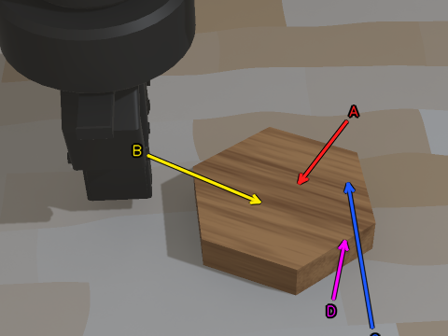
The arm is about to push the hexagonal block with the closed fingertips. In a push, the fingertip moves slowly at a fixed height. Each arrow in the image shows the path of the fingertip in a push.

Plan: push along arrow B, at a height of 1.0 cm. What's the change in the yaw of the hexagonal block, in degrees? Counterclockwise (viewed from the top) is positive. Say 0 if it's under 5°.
7
